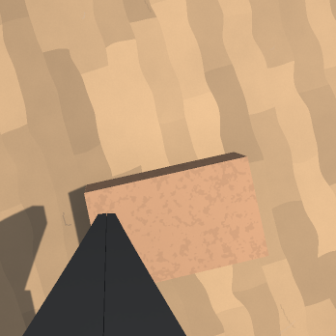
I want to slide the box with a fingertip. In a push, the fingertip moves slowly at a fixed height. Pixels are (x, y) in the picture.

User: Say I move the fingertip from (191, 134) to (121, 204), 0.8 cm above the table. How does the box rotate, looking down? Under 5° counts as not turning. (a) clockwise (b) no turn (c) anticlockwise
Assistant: c
